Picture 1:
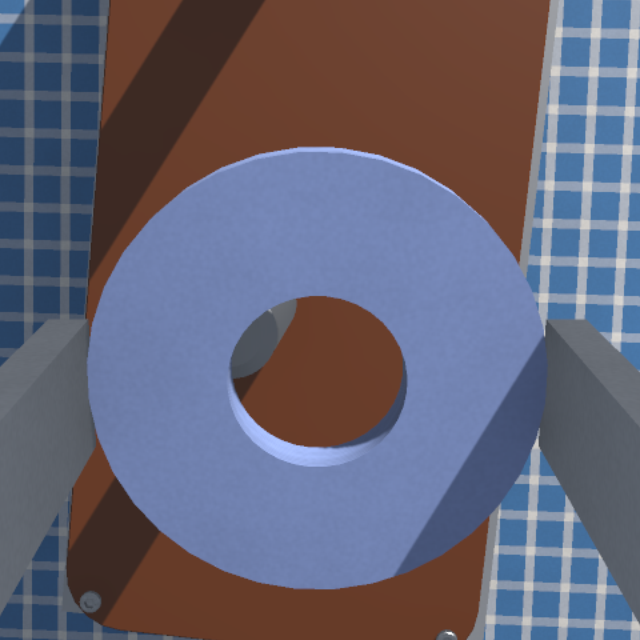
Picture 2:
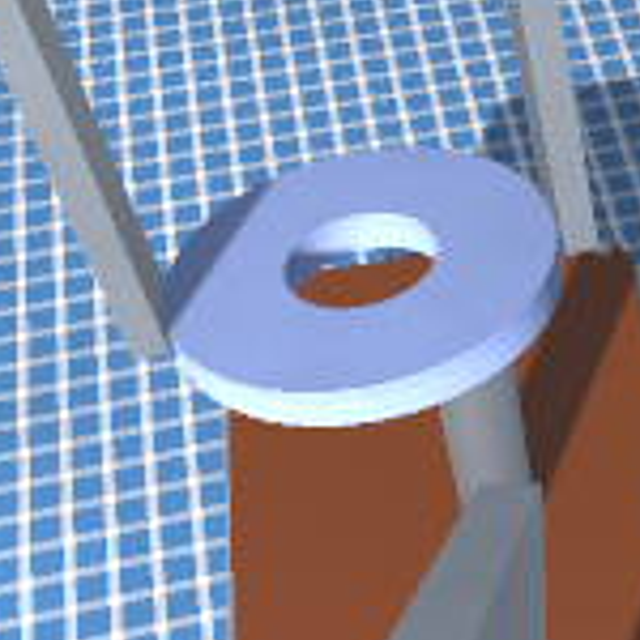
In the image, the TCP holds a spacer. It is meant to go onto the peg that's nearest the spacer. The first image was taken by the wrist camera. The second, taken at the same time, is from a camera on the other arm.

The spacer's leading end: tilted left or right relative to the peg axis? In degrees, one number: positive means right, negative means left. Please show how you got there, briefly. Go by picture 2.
Leading end at (371, 293)
10 mm back along its center line: (354, 238)
If it were straight, that would be at (358, 245)
The difference has a component of 2.7 px left
At about 7.15 px/mm, that's 2.7 / 7.15 = 0.4 mm
Its rear end leans asin(0.4 / 10) = 2° that way, so its leading end points right
Answer: +2
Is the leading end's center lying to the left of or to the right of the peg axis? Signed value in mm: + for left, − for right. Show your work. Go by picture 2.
Leading end at (371, 293), peg at (462, 317)
Gap along the axis ≈ 5.4 mm
Pushed straight on, it lands at (377, 318)
Its miss has a component of 82.4 px left
Scale that way ≈ 6.75 px/mm
Offset = 82.4 / 6.75 = 12.2 mm
Answer: +12.2
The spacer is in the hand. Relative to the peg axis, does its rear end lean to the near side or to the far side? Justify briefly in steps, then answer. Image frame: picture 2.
Leading end at (371, 293)
10 mm back along its center line: (354, 238)
If it were straight, that would be at (358, 245)
The difference has a component of 7.9 px to the far side
At about 4.94 px/mm, that's 7.9 / 4.94 = 1.6 mm
Its rear end leans asin(1.6 / 10) = 9° that way, so its leading end points to the near side
Answer: far side
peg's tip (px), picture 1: (229, 334)
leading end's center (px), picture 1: (317, 367)
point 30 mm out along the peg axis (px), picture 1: (194, 367)
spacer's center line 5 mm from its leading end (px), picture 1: (317, 379)
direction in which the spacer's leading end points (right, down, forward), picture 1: [0.00, -0.25, 0.97]
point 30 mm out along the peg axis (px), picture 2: (432, 168)
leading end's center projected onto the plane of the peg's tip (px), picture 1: (318, 361)
